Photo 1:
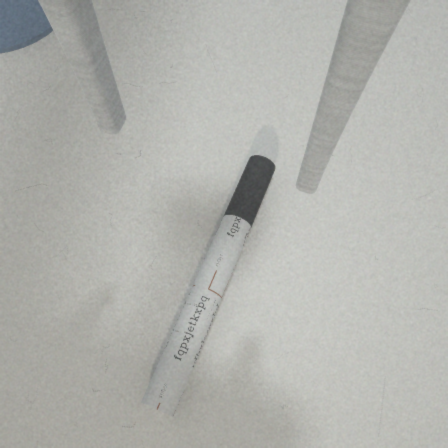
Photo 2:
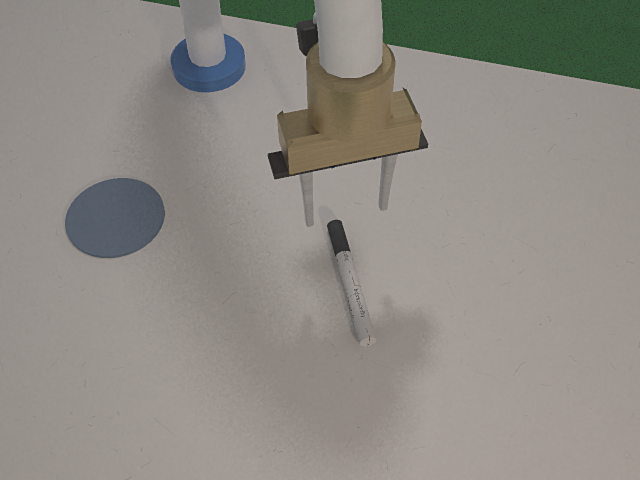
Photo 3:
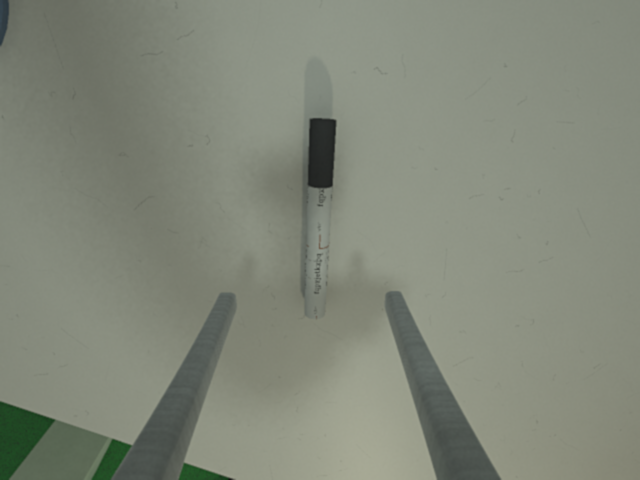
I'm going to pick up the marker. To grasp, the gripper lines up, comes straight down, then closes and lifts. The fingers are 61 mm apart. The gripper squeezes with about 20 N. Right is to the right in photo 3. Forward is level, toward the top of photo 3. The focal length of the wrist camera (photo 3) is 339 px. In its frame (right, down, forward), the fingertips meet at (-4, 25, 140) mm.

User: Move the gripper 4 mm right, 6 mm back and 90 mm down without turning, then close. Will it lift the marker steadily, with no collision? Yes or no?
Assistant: No
